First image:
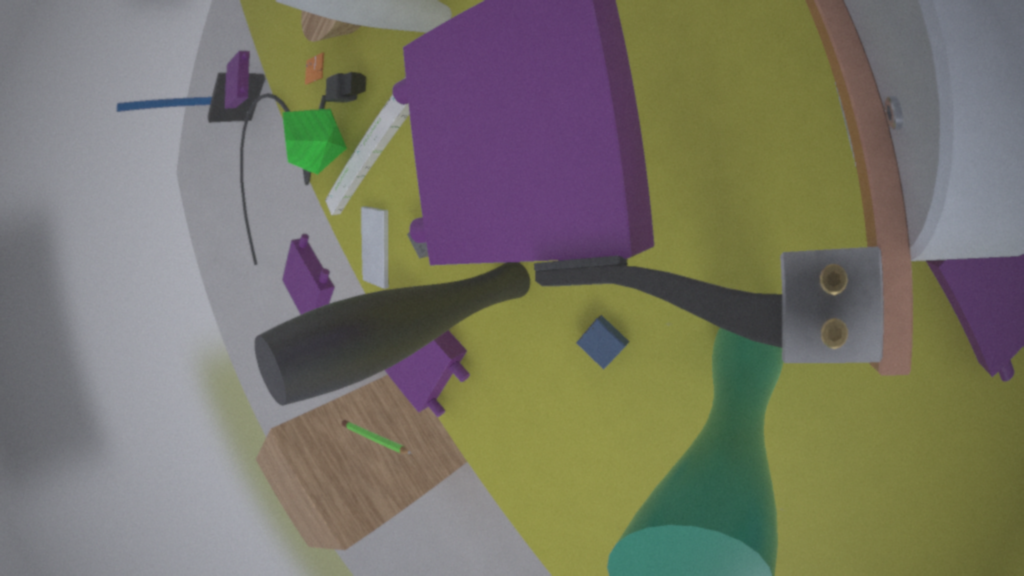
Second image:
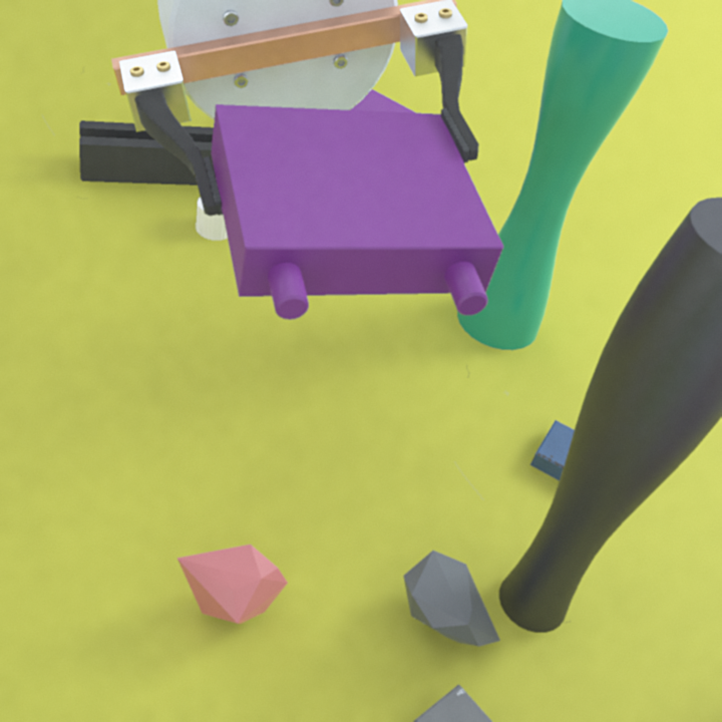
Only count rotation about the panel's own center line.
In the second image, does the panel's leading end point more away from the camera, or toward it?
toward

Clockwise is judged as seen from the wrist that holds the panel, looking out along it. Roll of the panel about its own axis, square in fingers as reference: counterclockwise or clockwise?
counterclockwise
